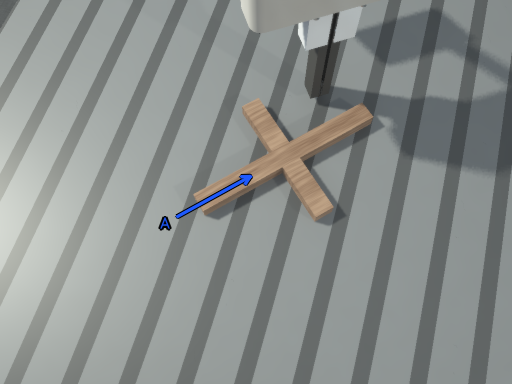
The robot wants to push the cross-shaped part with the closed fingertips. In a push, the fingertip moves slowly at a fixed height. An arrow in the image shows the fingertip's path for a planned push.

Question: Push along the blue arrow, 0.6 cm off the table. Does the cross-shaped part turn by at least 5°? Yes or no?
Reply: No
